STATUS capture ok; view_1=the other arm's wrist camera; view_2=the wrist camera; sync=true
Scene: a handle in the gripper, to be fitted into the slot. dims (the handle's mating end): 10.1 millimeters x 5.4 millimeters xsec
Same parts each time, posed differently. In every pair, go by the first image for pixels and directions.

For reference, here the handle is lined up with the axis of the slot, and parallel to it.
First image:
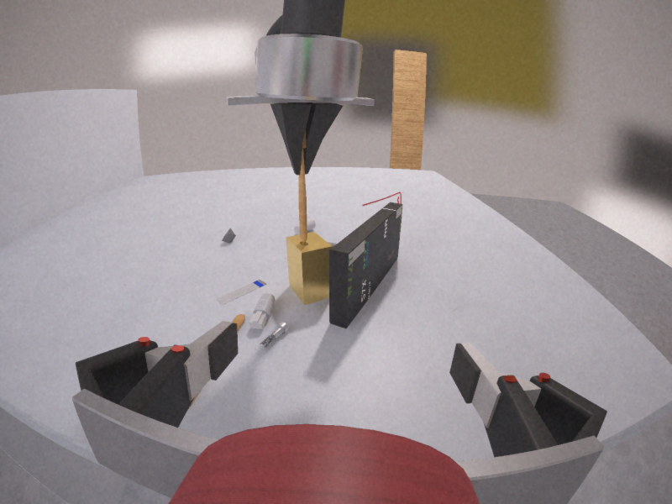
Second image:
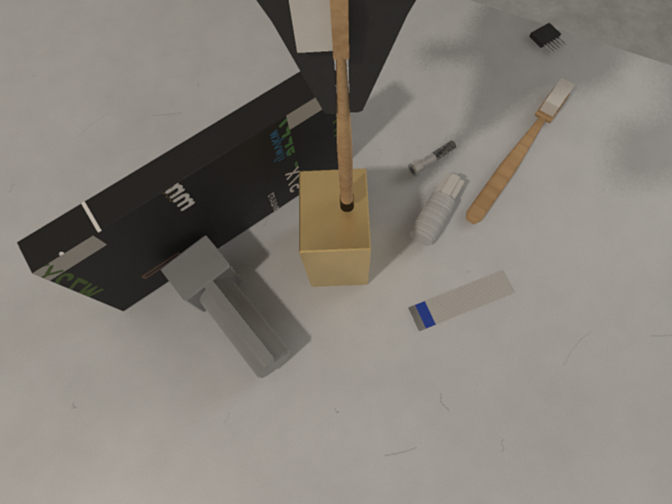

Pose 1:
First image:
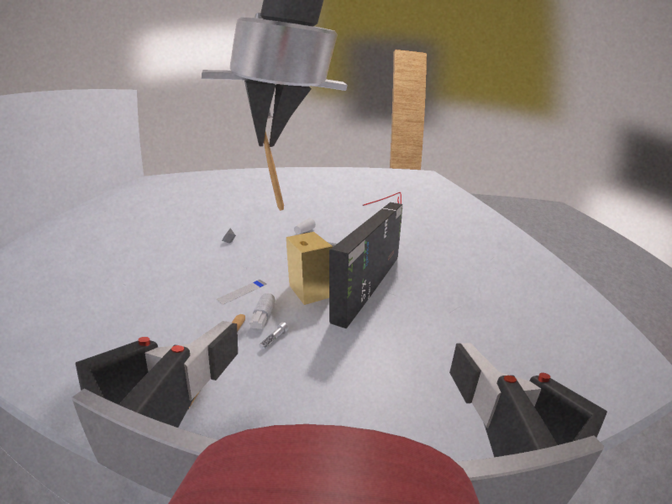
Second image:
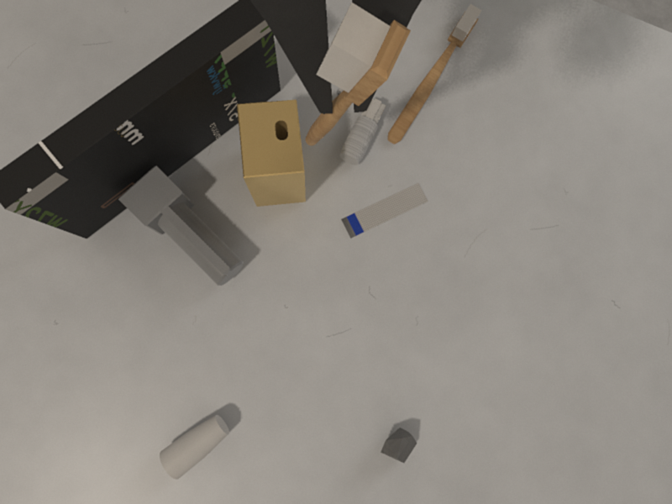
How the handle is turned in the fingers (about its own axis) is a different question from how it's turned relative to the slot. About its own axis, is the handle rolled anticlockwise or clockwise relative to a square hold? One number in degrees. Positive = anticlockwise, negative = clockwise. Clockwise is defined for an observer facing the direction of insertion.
-29

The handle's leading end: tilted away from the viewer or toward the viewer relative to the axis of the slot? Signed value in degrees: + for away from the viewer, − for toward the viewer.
-13

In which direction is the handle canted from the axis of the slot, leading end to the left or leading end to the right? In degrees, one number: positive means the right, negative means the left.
11
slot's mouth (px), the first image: [303, 243]
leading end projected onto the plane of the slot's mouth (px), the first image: [283, 239]
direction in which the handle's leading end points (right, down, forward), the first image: [0.21, 0.95, 0.23]

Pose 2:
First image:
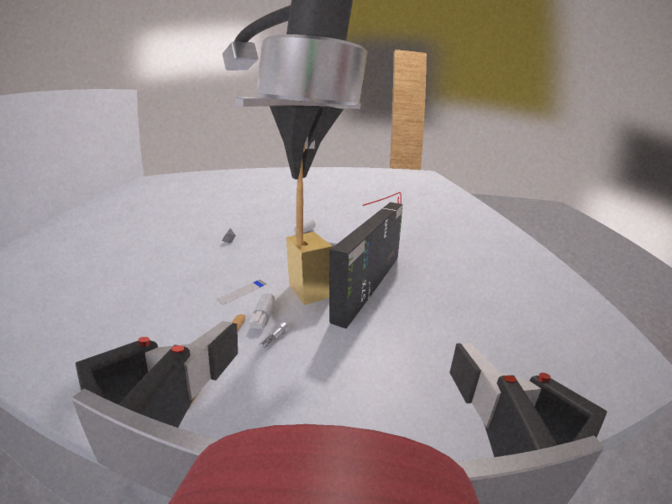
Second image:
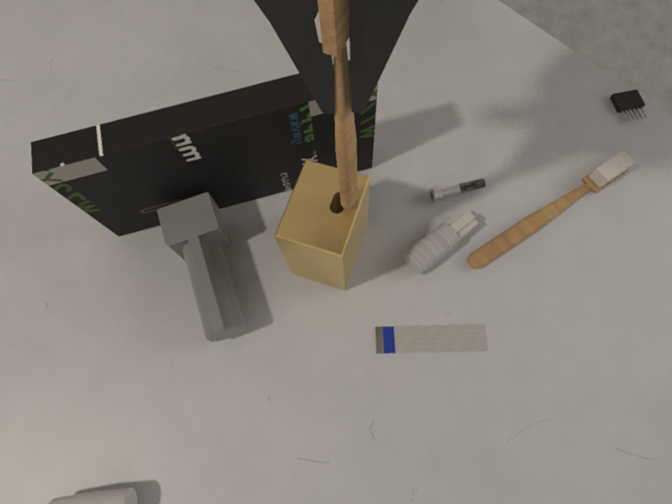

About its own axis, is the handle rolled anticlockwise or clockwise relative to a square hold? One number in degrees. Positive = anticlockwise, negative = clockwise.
-27

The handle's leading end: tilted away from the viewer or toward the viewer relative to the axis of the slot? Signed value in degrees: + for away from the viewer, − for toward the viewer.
1

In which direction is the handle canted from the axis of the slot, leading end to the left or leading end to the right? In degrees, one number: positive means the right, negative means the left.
-2
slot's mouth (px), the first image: [303, 243]
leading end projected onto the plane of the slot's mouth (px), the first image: [299, 244]
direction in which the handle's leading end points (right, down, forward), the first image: [-0.06, 0.90, 0.43]

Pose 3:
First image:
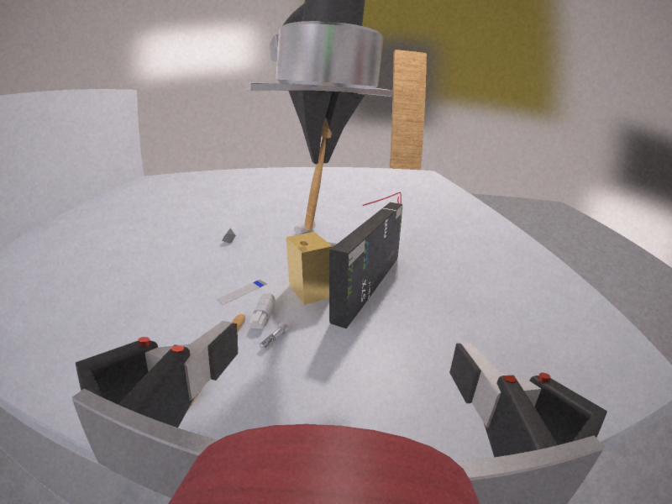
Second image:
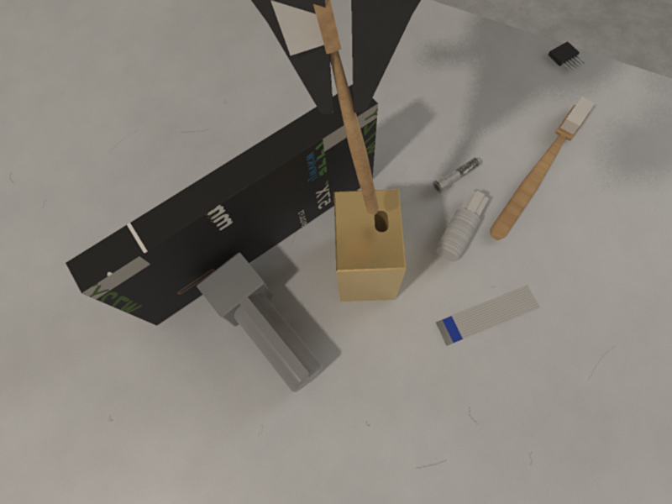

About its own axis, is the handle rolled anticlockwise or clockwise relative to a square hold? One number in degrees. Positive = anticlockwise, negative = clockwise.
10

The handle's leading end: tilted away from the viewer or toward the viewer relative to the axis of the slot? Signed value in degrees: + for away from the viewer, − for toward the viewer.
2

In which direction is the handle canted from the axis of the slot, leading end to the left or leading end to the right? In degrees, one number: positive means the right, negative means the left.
-10
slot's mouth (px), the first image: [303, 243]
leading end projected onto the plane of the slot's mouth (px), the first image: [308, 242]
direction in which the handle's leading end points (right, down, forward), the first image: [-0.20, 0.89, 0.41]

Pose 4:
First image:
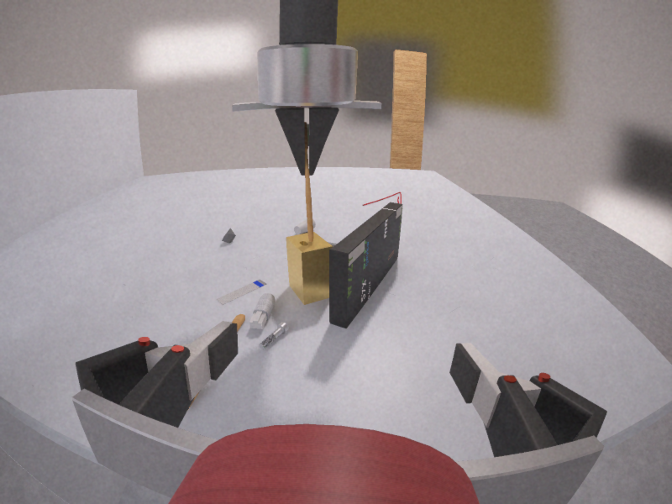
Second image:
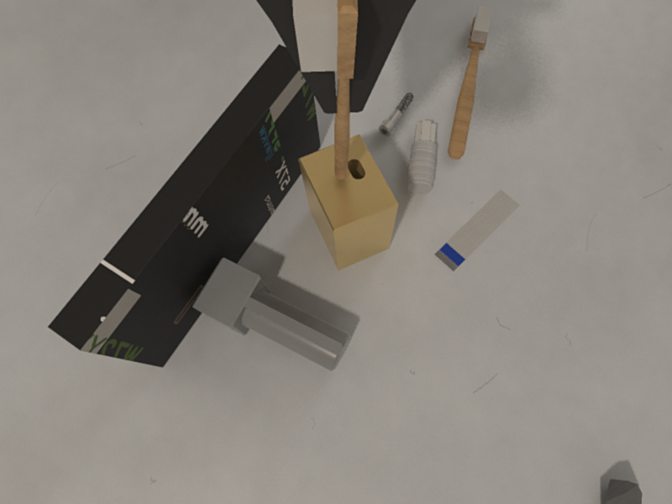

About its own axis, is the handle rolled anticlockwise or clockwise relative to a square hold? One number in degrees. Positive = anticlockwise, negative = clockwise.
0

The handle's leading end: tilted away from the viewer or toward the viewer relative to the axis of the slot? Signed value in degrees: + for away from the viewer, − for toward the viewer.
-12

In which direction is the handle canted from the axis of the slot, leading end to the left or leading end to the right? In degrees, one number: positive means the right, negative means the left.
2
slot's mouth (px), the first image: [303, 243]
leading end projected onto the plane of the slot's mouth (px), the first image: [311, 242]
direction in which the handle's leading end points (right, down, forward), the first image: [0.04, 0.97, 0.23]
